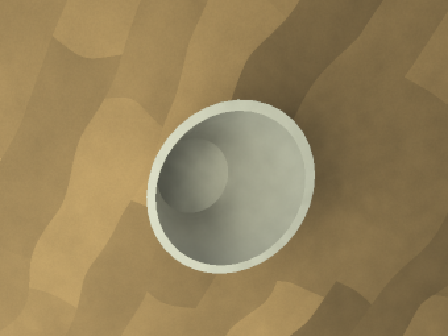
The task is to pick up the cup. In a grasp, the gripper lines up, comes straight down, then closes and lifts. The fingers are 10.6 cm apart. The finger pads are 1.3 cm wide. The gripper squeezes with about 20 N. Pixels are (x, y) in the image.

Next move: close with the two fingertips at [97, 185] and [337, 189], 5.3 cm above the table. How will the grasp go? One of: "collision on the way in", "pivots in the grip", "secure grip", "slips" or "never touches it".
secure grip
